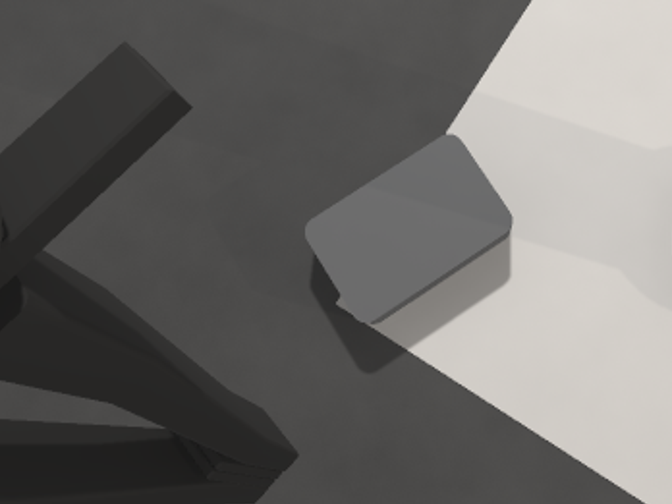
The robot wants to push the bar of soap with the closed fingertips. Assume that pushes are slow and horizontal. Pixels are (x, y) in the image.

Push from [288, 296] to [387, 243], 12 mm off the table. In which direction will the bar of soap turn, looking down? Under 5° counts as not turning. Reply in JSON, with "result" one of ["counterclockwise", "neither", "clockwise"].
{"result": "neither"}

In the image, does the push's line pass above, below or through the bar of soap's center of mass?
Through it

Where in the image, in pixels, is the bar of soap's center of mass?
[411, 229]

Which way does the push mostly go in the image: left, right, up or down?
right
